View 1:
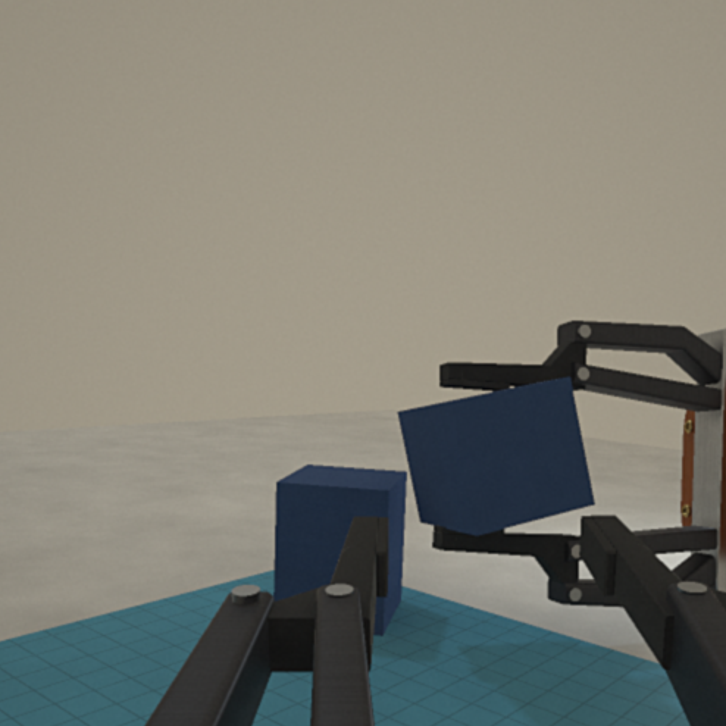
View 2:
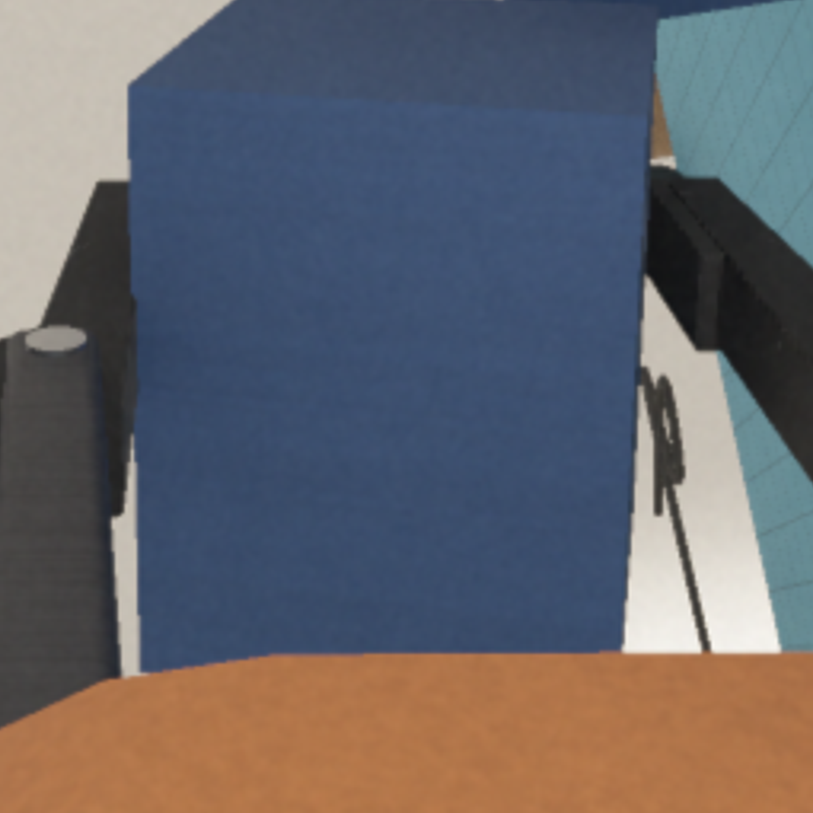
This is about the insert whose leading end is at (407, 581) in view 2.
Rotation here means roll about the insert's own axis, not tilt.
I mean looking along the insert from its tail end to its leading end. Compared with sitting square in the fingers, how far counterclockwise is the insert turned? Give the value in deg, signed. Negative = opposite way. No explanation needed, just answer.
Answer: -15

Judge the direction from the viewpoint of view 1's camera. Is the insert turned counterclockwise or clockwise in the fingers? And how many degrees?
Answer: 15° counterclockwise
